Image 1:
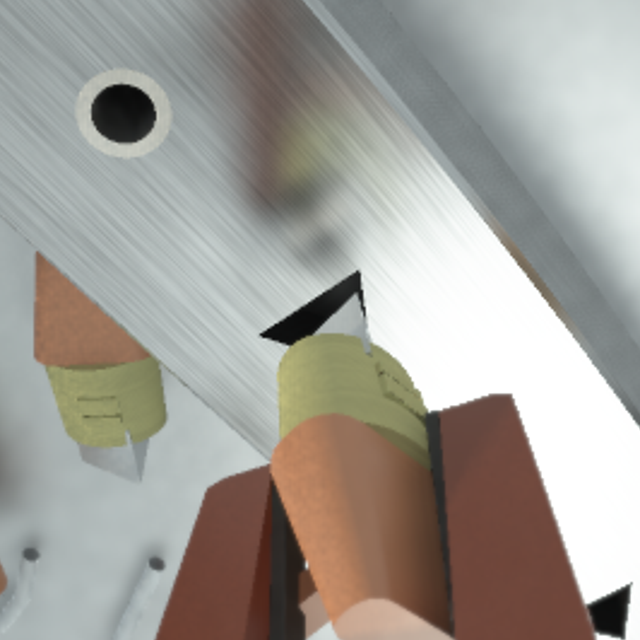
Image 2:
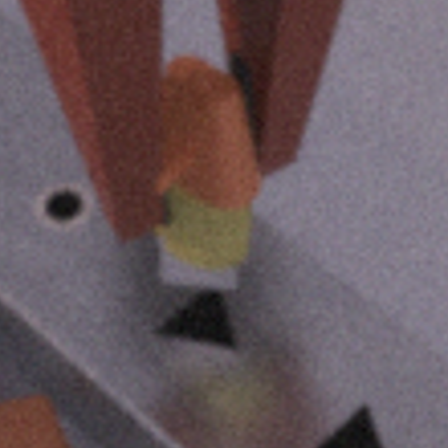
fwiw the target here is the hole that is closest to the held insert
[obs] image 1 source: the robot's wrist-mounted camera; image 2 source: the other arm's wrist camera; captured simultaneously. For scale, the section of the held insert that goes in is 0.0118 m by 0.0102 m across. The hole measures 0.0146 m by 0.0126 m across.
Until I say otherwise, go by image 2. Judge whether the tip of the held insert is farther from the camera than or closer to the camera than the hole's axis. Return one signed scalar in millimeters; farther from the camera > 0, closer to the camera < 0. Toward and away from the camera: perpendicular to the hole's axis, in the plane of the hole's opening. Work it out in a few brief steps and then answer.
Image 2: leading end at (201, 270), hole at (202, 320)
Image 1: leading end at (339, 347), hole at (330, 327)
Let g be the gap along the axis, d the offset away from image 2's camera, and s the offset to the right in image 2
s ≈ 0.9 mm
In image 2 it looks 7.9 mm out along the axis: 0.54 g + 0.84 d = 7.9
In image 1 it looks 2.1 mm out along the axis: 0.59 g - 0.81 d + 0.01 s = 2.1
Solving: g = 8.7 mm, d = 3.8 mm
So: +3.8
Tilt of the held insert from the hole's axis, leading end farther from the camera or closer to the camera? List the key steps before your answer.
If it were straight, the held insert would be seen about 35° from end-on
It's seen about 40° from end-on
Its back end leans 40 - 35 = 5° farther from the camera, so its leading end points closer to the camera
So: closer
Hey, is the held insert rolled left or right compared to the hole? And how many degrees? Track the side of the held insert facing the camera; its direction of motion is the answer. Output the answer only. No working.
right, 8°
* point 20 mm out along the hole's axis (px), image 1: (332, 447)
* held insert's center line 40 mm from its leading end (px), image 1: (396, 638)
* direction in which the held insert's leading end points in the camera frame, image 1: [-0.07, -0.57, 0.82]
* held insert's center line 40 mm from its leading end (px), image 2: (202, 77)
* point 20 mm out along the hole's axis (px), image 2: (192, 249)
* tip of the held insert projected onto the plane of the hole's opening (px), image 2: (205, 301)
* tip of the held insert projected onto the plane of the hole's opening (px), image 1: (338, 299)
